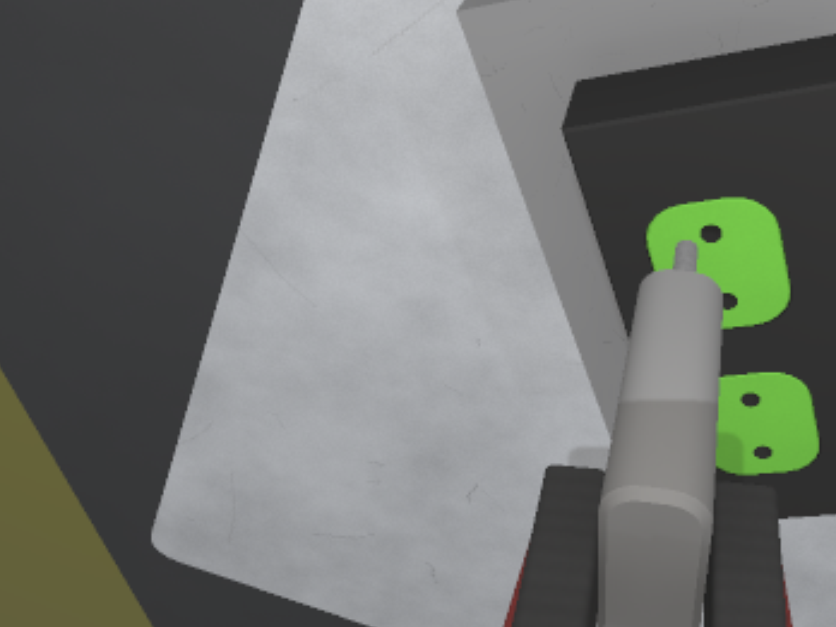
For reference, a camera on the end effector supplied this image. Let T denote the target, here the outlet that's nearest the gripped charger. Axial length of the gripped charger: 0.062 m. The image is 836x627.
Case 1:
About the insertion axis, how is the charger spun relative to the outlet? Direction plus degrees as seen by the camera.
CW 15.1°
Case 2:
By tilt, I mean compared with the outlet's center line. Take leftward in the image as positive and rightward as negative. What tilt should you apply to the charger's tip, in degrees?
2.9°
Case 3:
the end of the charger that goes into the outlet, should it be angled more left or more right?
left
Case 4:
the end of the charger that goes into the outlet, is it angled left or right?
right
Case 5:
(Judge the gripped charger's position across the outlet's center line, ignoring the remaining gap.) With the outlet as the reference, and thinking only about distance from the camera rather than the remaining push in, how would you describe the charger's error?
Closer to the camera than the target
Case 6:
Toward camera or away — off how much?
5.9 mm toward the camera.
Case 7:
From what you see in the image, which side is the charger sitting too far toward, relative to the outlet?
The left
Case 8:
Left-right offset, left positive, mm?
7.3 mm
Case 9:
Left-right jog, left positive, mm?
-7.3 mm
